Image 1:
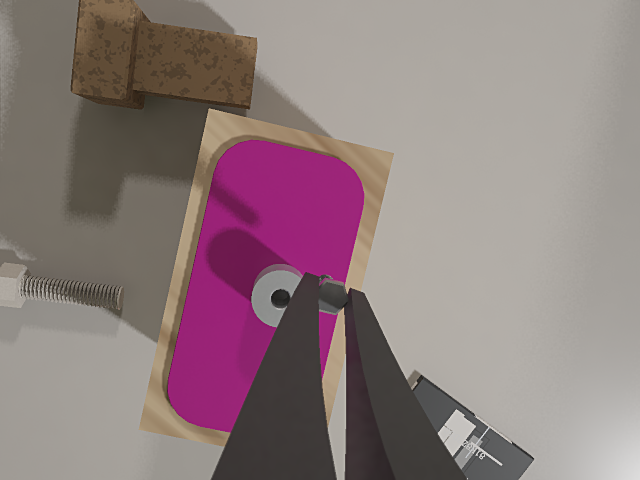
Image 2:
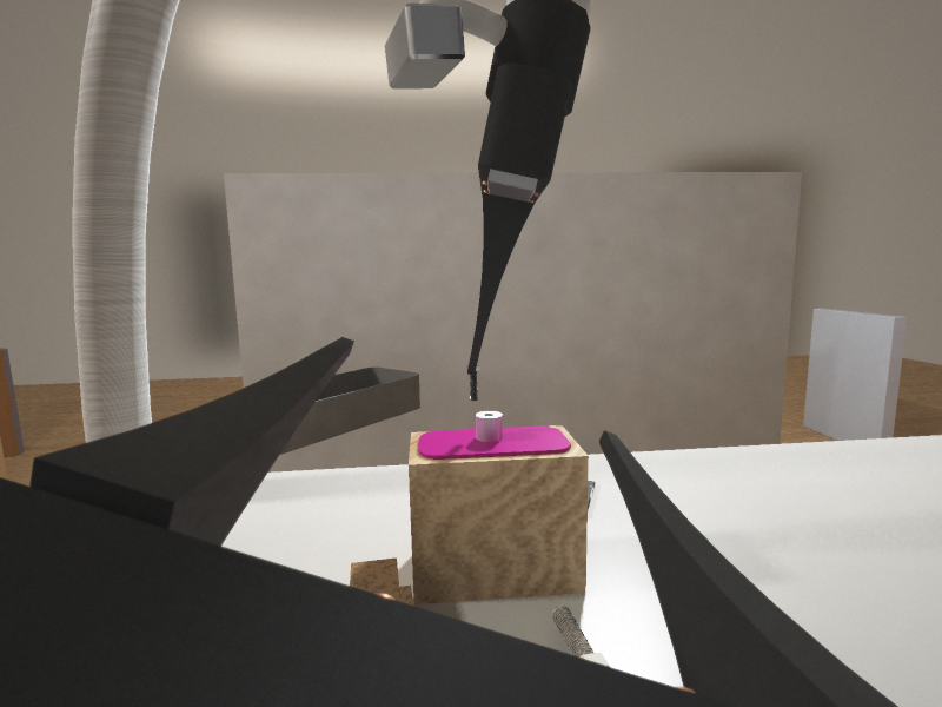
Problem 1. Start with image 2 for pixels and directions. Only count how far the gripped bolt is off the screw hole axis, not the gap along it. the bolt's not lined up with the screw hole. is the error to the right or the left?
to the left
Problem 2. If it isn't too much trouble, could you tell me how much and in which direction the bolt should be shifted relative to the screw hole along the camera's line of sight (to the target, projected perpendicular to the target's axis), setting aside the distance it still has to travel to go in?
9.5 mm toward the camera
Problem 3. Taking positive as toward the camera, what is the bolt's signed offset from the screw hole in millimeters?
-9.5 mm
